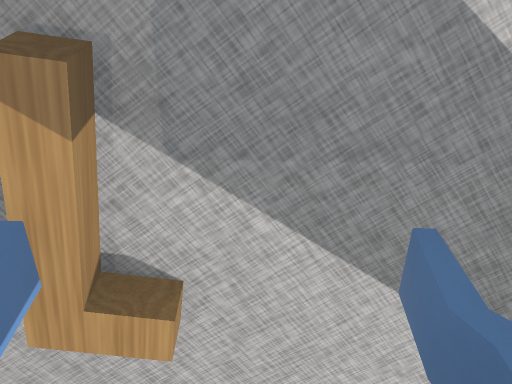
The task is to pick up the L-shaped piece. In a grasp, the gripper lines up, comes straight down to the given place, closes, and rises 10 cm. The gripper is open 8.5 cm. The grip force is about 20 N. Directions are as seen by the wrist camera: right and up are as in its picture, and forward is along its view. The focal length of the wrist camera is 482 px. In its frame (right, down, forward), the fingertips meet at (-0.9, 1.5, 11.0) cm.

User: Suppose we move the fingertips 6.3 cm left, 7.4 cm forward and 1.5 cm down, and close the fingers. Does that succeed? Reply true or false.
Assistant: false

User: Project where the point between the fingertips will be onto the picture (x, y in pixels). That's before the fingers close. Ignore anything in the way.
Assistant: (69, 272)

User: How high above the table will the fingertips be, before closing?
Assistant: 2.9 cm

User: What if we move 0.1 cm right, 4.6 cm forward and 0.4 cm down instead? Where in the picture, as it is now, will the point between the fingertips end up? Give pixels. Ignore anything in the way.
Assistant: (231, 252)

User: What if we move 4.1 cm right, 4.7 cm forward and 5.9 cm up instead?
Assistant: (356, 57)
